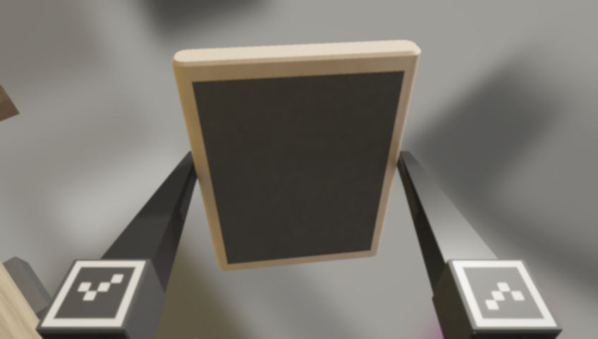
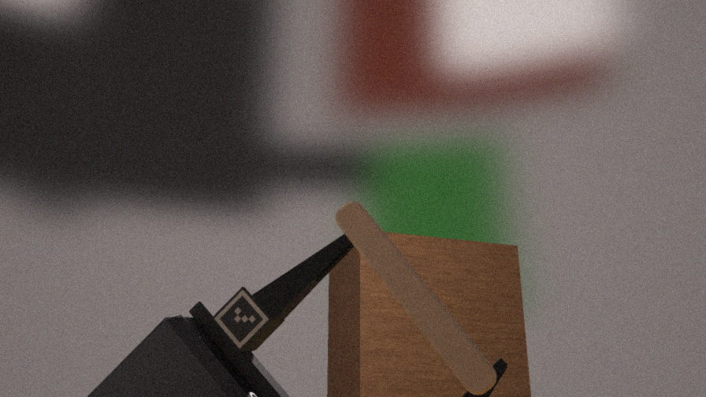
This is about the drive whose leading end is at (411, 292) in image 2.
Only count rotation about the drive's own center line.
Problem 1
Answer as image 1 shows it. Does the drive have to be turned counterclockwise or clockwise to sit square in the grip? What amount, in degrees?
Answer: Clockwise, 7°
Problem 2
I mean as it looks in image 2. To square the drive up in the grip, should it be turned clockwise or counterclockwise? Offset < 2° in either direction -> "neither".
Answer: Counterclockwise
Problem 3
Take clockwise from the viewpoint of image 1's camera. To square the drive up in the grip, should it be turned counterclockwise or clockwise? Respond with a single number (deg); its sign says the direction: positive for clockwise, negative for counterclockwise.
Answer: 7
